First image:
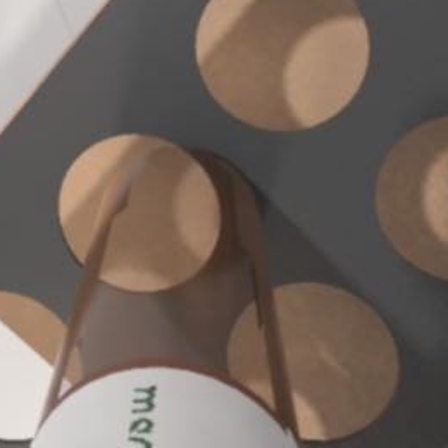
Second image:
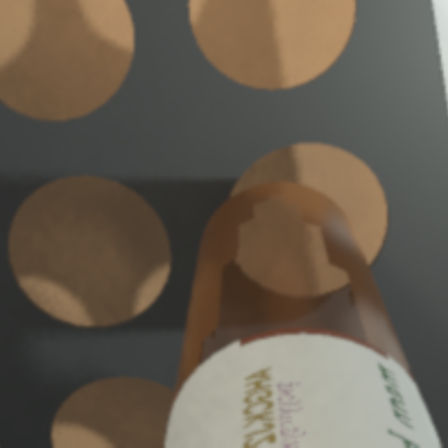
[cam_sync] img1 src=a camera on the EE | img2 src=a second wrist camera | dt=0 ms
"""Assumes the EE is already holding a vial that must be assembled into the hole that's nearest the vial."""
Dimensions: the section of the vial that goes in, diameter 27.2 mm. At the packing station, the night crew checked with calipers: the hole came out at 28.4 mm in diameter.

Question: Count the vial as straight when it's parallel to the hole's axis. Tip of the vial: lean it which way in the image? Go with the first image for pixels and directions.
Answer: Right
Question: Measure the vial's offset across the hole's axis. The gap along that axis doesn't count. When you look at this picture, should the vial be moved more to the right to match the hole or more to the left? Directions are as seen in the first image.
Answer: left
